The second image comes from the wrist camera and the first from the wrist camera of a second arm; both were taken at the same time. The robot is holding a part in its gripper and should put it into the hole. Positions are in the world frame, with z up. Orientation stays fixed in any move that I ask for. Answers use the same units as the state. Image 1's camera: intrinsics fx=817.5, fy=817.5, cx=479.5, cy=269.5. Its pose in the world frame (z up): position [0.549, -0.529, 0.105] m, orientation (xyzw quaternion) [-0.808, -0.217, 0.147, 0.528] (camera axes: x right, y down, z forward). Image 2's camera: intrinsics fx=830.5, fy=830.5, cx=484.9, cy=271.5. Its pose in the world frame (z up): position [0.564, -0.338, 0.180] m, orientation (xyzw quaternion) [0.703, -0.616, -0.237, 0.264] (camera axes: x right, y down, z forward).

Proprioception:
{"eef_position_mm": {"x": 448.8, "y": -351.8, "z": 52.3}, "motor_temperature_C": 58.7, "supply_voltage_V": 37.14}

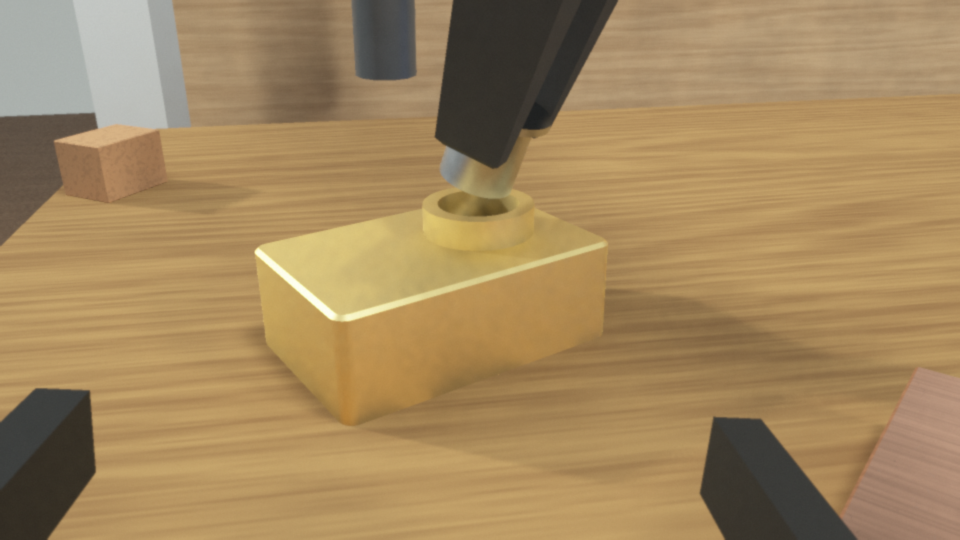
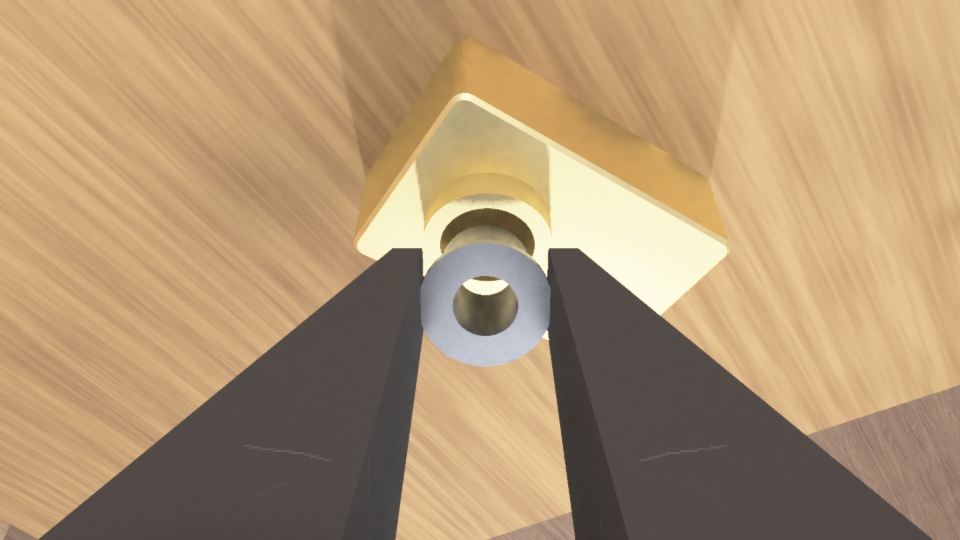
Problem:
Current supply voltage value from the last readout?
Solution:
37.14 V

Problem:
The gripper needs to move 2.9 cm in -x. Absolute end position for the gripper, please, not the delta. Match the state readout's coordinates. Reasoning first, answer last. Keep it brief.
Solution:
Now at {"x": 448.8, "y": -351.8, "z": 52.3}
Move by {"x": -29.0, "y": 0.0, "z": 0.0}
x: 448.8 - 29.0 = 419.8
y: -351.8 + 0.0 = -351.8
z: 52.3 + 0.0 = 52.3
Answer: {"x": 419.8, "y": -351.8, "z": 52.3}

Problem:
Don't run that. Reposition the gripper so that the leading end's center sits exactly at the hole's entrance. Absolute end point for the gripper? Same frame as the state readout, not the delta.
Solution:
{"x": 449.7, "y": -352.1, "z": 45.9}
